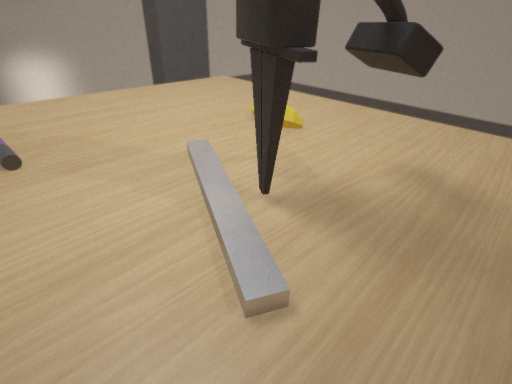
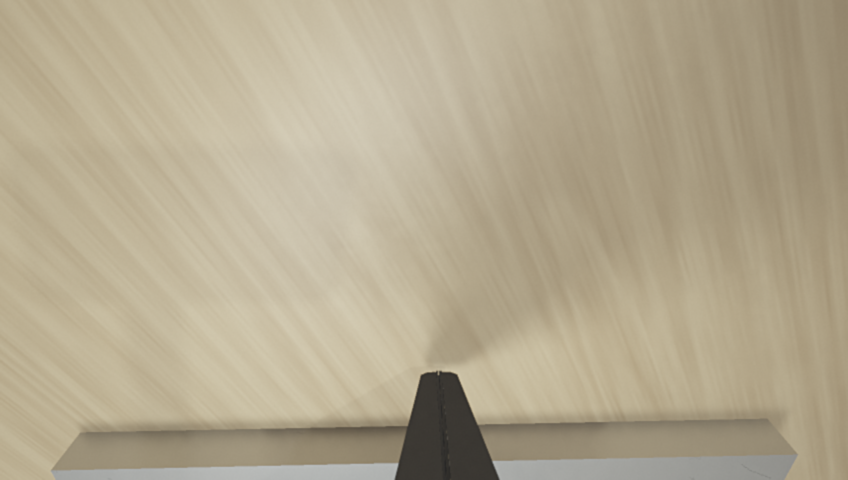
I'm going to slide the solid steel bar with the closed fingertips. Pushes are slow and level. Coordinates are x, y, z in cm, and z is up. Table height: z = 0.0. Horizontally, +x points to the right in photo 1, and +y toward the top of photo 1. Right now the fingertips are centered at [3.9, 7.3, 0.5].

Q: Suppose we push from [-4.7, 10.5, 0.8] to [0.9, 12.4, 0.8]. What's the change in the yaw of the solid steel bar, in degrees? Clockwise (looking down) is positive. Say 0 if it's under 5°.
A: 19
